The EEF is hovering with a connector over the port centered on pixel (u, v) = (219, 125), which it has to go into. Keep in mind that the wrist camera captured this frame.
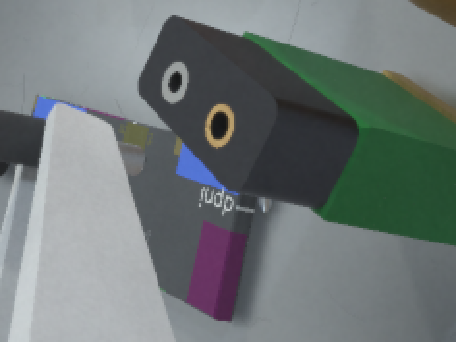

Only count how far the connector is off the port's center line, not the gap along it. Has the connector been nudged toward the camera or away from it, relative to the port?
Toward it
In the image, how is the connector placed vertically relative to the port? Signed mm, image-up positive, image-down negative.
-9.9 mm
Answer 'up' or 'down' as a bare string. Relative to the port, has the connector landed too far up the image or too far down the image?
down
